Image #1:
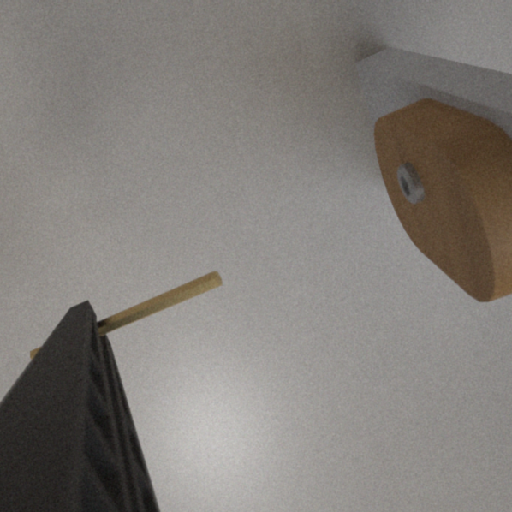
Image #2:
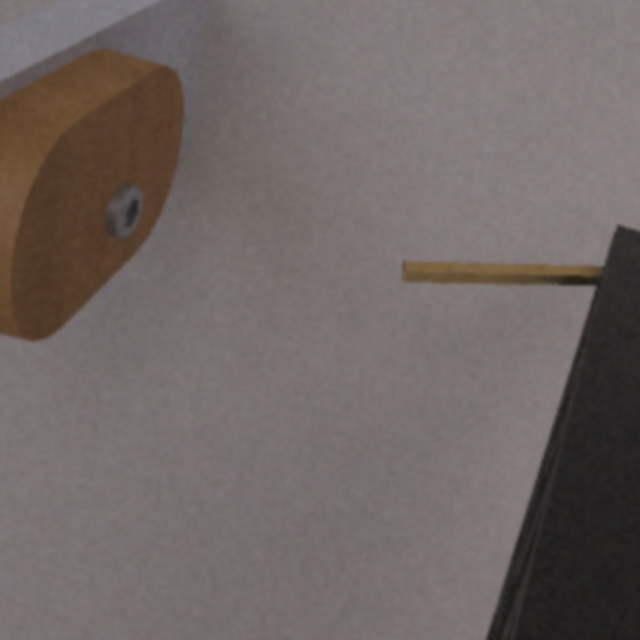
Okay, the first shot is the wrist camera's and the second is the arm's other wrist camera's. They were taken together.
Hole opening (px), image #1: [405, 185]
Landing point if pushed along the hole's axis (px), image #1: [411, 200]
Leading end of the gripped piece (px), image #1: [218, 277]
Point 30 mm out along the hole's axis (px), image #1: [230, 256]
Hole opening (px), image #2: [132, 213]

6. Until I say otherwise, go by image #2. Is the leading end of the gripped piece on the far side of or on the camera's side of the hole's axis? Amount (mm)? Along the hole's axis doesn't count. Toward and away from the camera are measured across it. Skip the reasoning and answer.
Camera's side, 2.1 mm
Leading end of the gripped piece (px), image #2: [402, 271]
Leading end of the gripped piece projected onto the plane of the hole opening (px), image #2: [130, 198]
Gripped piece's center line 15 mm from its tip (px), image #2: [519, 274]

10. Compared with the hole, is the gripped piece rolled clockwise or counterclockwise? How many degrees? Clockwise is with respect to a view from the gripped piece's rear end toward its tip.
0°

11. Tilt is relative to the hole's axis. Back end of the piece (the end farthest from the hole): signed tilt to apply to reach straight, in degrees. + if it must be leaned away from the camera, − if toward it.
-9°

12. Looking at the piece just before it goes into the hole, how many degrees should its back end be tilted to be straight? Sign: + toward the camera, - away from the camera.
+9°
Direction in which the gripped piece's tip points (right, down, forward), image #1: [0.80, -0.34, -0.50]
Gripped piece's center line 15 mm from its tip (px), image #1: [147, 308]

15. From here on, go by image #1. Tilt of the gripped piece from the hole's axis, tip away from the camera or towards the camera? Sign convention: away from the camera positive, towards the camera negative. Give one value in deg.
-17

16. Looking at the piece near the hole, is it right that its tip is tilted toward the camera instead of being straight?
Yes
